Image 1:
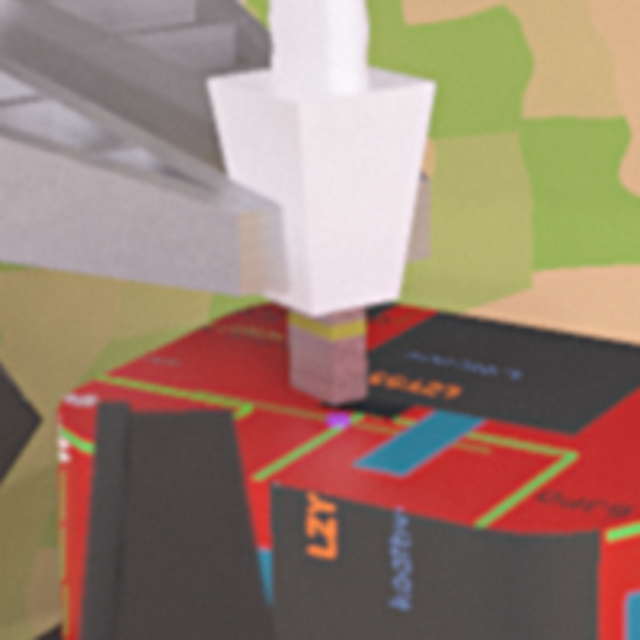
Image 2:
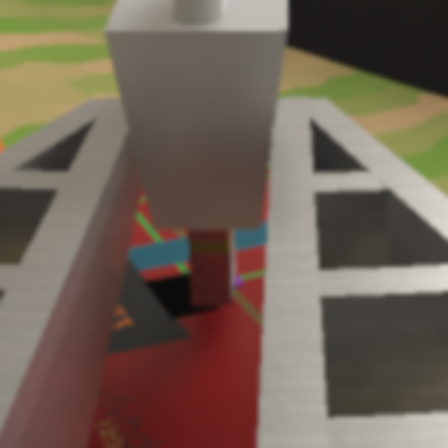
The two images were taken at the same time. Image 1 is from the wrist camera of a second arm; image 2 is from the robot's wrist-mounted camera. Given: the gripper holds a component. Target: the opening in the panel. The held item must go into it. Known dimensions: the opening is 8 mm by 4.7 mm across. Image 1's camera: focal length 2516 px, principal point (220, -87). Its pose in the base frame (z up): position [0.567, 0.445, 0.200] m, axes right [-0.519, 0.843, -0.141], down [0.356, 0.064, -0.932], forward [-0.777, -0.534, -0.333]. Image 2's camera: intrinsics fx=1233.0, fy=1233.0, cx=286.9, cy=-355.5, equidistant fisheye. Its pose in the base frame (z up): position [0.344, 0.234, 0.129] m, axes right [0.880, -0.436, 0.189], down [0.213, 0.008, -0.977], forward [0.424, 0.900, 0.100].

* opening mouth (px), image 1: (366, 405)
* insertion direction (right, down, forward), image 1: [0.02, 0.99, 0.15]
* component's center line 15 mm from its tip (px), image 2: (207, 148)
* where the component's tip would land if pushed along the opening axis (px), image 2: (215, 302)
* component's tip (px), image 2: (214, 287)
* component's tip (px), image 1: (328, 391)
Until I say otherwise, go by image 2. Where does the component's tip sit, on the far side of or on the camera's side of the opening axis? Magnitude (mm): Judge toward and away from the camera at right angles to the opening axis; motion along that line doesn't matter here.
1.7 mm to the camera's side
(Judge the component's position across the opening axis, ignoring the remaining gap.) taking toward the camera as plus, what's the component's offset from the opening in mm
+1.7 mm
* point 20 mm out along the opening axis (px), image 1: (364, 196)
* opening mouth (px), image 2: (180, 294)
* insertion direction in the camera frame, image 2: [0.02, 1.00, 0.00]
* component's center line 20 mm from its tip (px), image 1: (322, 180)
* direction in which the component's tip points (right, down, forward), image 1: [0.03, 0.99, 0.12]
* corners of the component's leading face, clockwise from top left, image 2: (197, 269), (235, 269), (232, 307), (192, 307)
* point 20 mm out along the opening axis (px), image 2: (171, 106)
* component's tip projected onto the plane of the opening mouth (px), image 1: (329, 408)
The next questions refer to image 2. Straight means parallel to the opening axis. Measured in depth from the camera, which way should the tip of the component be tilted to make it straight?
Toward the camera
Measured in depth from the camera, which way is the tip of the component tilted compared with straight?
Away from the camera
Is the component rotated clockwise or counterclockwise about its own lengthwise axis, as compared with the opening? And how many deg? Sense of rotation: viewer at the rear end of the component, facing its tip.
26 degrees clockwise
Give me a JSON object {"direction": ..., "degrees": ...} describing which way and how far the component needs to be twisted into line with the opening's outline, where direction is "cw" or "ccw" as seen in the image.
{"direction": "ccw", "degrees": 26}
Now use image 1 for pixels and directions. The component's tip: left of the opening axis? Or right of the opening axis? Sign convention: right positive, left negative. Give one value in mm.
-3.5
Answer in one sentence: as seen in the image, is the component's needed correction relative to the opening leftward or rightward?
Its needed correction is rightward.
